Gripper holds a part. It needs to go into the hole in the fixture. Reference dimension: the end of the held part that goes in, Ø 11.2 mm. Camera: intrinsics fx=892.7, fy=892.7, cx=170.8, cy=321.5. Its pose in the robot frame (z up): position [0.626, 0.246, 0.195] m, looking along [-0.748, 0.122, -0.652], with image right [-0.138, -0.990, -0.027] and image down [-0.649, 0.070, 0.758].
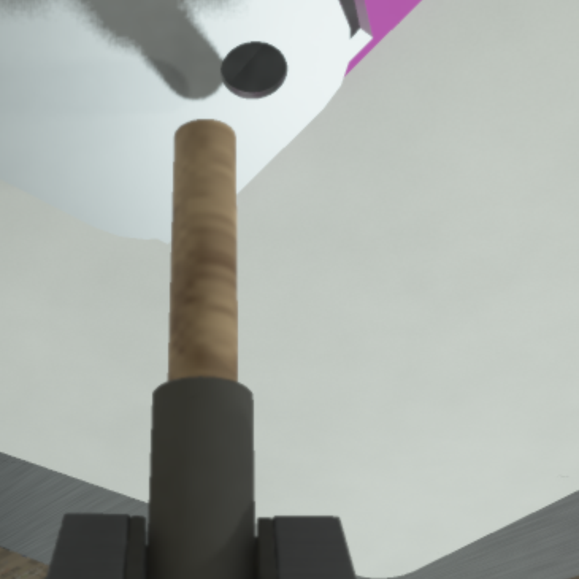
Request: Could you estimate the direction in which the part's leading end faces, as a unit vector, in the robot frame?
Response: [0.28, -0.04, -0.96]
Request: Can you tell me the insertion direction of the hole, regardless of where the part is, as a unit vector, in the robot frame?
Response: [0.00, 0.00, -1.00]
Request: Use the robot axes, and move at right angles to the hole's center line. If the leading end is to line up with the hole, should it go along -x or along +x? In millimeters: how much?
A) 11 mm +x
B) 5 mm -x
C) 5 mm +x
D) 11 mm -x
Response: C
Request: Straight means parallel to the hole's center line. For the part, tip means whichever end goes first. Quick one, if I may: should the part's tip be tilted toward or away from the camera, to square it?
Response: Away
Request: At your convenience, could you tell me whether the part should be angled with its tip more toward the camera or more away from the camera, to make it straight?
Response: Away
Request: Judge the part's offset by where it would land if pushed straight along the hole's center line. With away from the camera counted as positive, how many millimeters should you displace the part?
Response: -6 mm
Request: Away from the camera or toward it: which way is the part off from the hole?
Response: away
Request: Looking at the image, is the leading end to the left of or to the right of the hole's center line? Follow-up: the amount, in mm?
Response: 9 mm left
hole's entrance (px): (254, 71)
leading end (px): (204, 137)
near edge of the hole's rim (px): (254, 41)
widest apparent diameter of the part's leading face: 62 px
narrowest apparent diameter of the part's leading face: 37 px
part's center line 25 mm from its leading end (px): (203, 260)
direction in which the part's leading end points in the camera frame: [0.02, -0.91, 0.41]
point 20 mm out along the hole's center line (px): (258, 139)
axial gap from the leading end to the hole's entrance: 11 mm
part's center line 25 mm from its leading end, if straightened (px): (204, 234)
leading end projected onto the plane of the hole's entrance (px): (205, 100)
